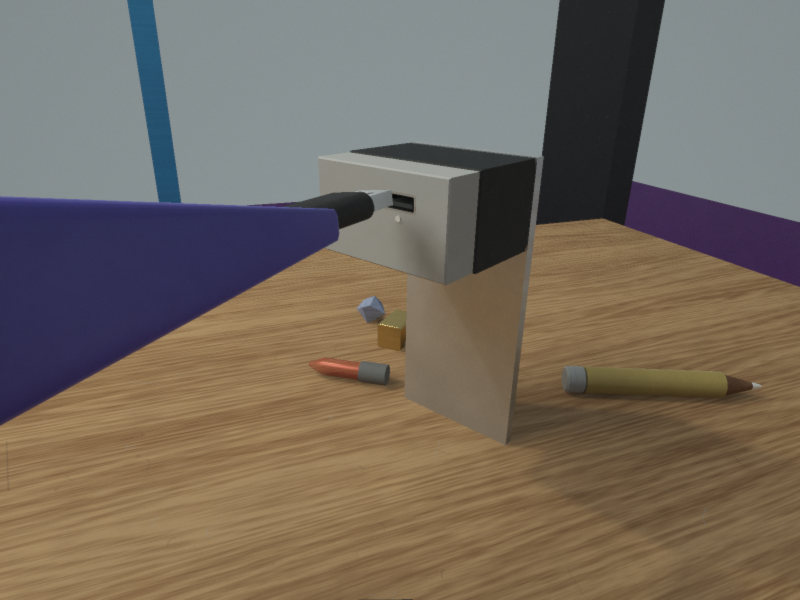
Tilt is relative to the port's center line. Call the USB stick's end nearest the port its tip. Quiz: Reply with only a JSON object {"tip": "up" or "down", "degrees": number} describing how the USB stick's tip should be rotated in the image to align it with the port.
{"tip": "down", "degrees": 2.8}
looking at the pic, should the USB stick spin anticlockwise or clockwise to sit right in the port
clockwise
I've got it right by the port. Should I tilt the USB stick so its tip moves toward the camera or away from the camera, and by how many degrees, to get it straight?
Tip toward the camera, 6.2°
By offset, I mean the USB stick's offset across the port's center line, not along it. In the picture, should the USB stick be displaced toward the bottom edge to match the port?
Yes
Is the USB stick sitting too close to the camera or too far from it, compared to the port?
Too close
